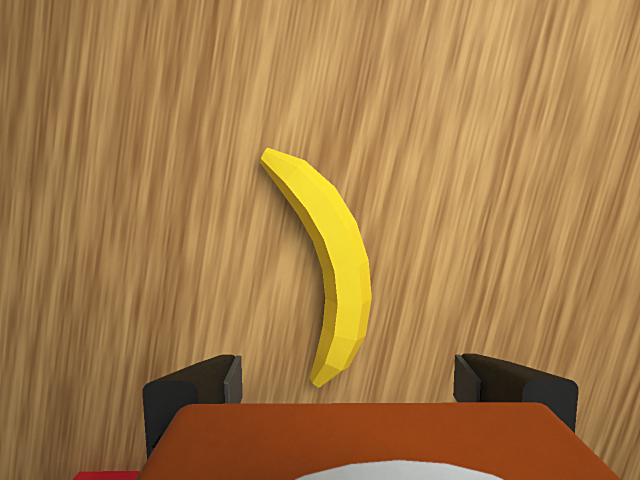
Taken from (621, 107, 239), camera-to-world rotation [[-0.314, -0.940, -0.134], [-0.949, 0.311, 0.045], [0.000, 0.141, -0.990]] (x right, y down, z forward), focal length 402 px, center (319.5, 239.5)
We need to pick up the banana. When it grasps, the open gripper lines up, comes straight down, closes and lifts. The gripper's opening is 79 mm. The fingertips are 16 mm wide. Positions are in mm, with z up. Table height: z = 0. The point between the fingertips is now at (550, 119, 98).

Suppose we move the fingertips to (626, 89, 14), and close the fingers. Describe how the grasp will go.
A finger hits the banana on the way in.
